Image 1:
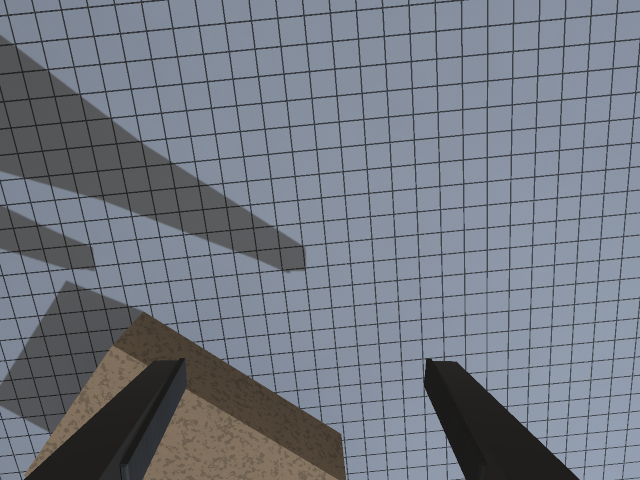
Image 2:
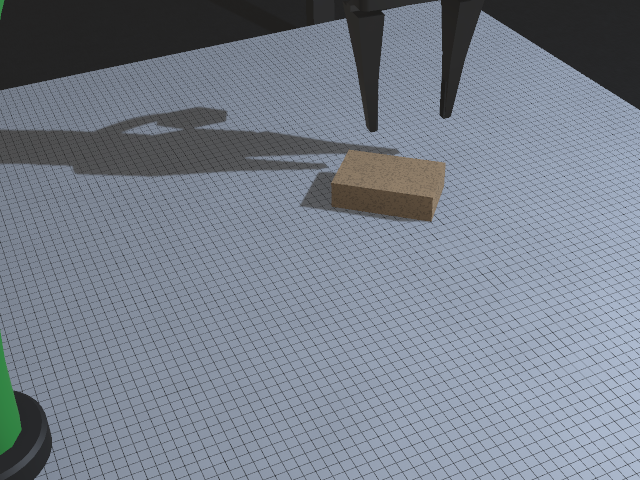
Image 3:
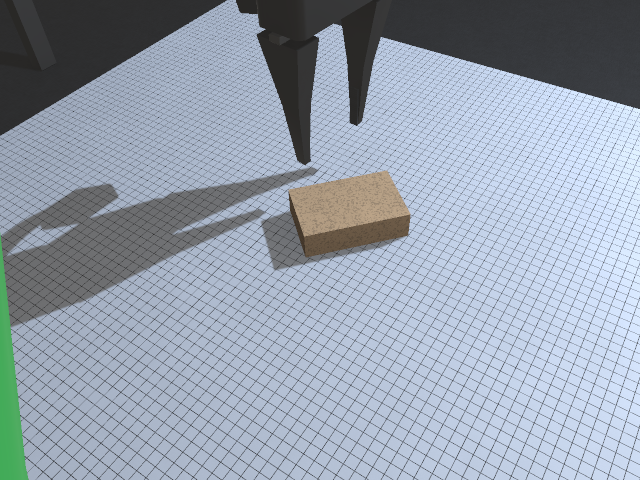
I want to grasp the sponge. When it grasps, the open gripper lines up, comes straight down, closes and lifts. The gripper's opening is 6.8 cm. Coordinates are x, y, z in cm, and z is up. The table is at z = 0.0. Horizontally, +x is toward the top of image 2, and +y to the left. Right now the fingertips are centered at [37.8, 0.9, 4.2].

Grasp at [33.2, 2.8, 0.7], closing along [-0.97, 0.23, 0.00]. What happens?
A finger hits the sponge on the way in.
